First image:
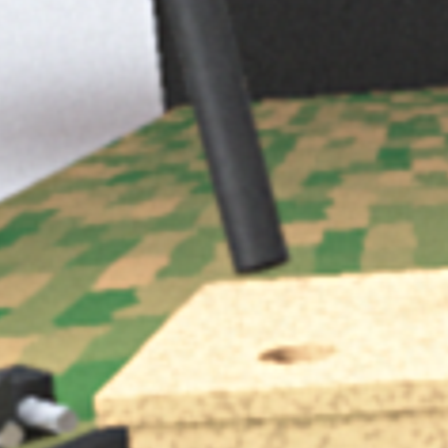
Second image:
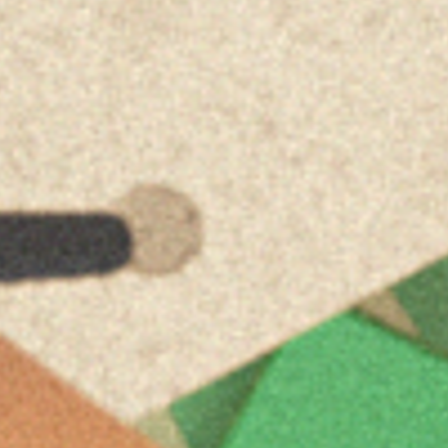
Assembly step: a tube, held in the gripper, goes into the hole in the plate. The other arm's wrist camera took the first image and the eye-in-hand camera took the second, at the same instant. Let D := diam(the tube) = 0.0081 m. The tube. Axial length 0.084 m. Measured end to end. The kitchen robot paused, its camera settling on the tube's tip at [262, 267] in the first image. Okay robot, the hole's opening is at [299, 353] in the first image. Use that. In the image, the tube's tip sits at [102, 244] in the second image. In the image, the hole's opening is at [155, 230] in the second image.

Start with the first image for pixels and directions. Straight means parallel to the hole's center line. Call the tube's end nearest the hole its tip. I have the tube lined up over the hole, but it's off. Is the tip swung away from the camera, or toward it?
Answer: Toward the camera.
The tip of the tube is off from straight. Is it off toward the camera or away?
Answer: toward
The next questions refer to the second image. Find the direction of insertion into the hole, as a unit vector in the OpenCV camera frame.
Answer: [0.24, -0.17, 0.96]
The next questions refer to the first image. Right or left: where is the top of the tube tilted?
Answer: left
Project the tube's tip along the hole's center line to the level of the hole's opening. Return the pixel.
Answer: [270, 350]
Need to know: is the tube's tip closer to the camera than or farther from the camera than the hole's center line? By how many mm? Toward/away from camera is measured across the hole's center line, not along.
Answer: Farther, 3.7 mm
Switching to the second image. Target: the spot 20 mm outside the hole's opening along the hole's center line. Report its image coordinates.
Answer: [146, 260]
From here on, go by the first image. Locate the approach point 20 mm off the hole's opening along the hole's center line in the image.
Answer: [286, 211]
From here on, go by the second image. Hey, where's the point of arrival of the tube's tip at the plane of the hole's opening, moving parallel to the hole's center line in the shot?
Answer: [109, 227]
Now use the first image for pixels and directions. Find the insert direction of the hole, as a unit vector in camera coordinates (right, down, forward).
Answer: [0.07, 0.97, 0.25]
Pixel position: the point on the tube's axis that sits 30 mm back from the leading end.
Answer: [210, 62]
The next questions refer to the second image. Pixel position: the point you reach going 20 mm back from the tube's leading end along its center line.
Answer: [27, 246]
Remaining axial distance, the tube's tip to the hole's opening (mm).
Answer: 11.9 mm
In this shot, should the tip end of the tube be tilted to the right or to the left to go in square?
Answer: It should be tilted to the left.
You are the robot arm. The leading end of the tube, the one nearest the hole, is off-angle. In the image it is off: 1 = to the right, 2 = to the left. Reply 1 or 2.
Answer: 1
